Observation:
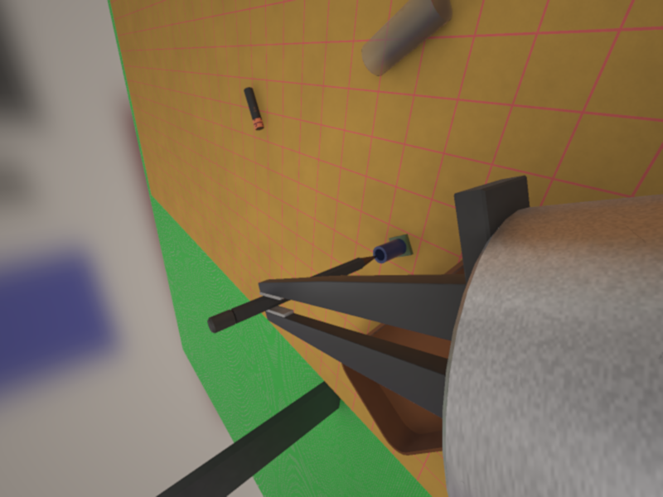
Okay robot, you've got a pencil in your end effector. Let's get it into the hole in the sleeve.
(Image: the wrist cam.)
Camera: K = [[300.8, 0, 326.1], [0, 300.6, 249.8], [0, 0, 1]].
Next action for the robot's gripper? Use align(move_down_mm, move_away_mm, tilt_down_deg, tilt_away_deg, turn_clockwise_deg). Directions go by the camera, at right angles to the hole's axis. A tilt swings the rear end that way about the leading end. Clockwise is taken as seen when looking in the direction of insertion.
align(0.0, 0.0, 0, 0, 0)
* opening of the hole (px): [379, 254]
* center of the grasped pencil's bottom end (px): [377, 255]
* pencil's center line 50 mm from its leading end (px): [323, 278]
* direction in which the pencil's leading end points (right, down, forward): [0.76, -0.27, 0.59]
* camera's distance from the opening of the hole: 22.1 cm
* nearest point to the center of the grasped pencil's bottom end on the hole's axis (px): [377, 256]
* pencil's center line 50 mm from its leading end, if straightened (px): [324, 278]
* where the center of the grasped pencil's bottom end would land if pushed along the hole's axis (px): [379, 254]
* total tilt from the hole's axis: 0.4°
